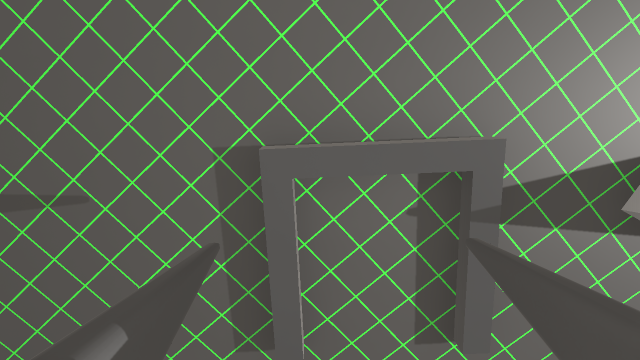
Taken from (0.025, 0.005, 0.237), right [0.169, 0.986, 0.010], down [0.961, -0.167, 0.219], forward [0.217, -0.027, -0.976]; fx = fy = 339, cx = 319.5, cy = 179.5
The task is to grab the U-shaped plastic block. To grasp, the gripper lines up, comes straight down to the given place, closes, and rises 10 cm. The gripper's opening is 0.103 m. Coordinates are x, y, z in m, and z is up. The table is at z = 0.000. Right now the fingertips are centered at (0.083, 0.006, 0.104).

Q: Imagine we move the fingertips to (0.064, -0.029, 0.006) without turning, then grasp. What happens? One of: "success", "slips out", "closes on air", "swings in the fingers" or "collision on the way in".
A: collision on the way in

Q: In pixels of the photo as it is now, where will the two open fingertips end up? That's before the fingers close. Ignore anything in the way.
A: (202, 171) and (352, 168)
